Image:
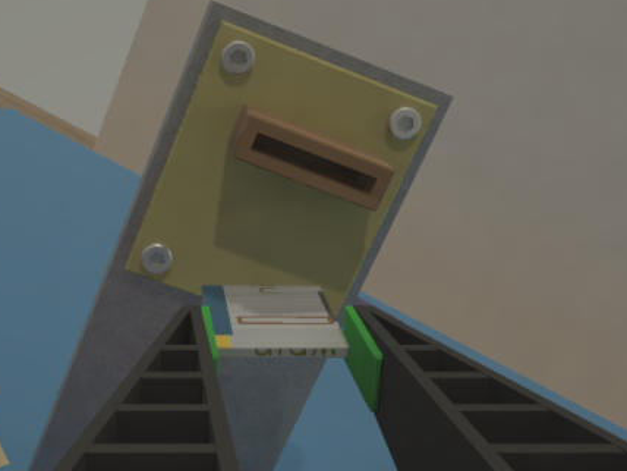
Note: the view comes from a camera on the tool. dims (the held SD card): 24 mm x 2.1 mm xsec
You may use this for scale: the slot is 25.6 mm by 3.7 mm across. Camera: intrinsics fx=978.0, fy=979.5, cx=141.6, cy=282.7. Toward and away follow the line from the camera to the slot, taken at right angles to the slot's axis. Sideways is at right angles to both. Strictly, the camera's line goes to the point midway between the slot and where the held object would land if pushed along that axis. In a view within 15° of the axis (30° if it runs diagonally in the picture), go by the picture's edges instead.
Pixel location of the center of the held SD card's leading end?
(260, 290)
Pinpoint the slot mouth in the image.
(314, 164)
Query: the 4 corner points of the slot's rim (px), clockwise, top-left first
(257, 132), (377, 178), (369, 195), (250, 149)
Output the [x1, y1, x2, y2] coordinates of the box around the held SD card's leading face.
[201, 285, 319, 295]
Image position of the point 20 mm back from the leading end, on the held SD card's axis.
(271, 326)
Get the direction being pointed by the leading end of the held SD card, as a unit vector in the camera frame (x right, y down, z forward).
[0.01, -0.33, 0.94]
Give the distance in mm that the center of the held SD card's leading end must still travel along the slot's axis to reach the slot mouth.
0.1 mm
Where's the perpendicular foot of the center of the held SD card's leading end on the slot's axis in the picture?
(314, 164)
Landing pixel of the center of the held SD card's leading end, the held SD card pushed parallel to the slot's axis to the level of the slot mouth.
(260, 289)
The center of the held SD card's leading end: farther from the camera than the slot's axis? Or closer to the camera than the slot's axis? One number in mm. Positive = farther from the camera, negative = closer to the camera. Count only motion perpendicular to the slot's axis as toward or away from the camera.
19.1
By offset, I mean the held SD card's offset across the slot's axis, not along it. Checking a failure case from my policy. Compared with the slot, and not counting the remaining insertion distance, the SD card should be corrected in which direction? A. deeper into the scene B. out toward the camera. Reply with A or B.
B
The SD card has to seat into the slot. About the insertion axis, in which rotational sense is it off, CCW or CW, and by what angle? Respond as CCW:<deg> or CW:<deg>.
CCW:21
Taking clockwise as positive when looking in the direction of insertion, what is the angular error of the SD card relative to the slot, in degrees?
-21°
